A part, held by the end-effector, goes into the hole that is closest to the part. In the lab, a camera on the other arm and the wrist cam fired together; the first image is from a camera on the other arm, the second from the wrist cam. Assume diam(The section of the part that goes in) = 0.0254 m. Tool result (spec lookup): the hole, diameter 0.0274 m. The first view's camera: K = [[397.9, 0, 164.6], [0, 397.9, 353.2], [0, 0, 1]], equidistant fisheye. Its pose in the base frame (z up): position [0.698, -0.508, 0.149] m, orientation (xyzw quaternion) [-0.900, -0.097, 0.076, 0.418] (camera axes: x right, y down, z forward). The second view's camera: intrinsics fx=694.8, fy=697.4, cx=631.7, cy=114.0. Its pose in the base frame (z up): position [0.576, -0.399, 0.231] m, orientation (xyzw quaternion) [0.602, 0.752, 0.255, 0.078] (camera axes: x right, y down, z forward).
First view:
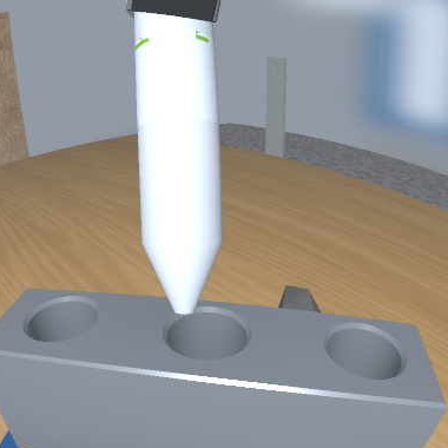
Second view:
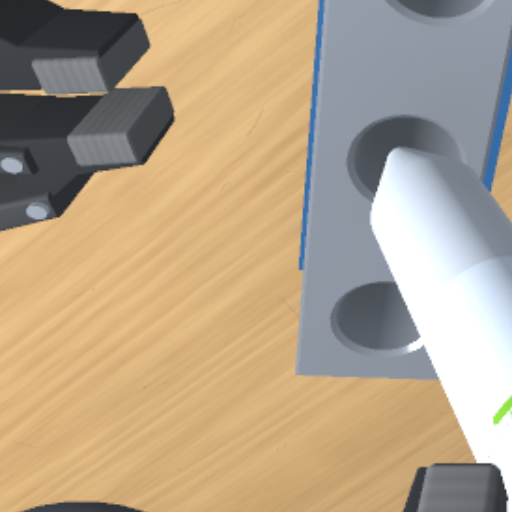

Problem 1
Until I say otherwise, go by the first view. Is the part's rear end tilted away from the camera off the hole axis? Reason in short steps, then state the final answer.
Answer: If it were straight, the part would be seen about 56° from end-on
It's seen about 77° from end-on
Its rear end leans 77 - 56 = 21° away from the camera, so its tip points towards the camera
So: yes
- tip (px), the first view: (184, 311)
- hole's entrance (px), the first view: (207, 330)
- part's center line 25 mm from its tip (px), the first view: (182, 235)
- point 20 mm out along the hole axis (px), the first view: (207, 279)
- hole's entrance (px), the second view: (408, 165)
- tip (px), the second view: (400, 158)
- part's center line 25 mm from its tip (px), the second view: (432, 212)
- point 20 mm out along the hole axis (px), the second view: (400, 210)
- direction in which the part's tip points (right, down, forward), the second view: [-0.53, -0.44, 0.73]
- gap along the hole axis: 8.4 mm
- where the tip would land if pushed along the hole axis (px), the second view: (403, 140)
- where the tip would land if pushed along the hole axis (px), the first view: (184, 332)
